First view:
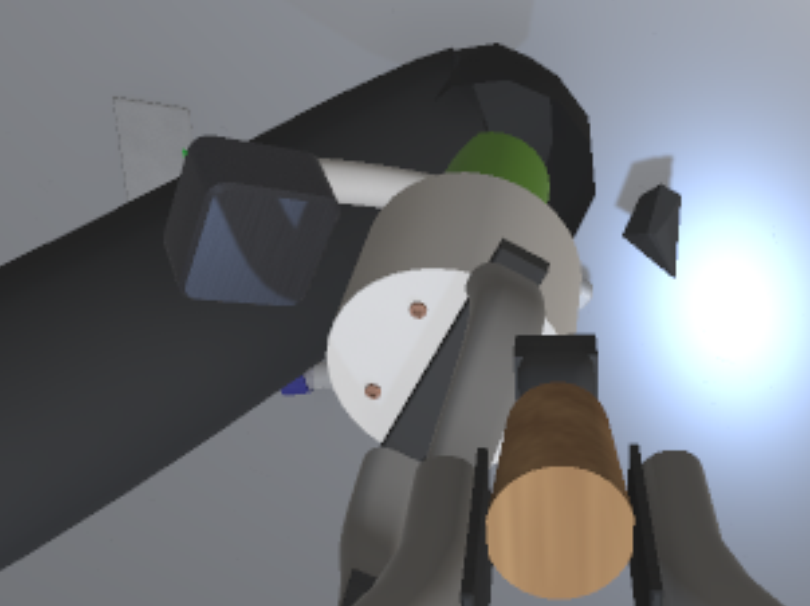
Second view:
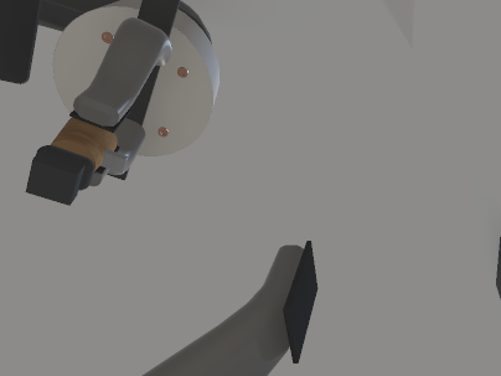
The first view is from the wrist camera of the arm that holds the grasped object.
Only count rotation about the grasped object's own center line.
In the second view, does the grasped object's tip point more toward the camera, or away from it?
Toward
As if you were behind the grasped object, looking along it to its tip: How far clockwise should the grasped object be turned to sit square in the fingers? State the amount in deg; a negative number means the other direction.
0
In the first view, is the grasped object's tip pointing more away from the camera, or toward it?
Away
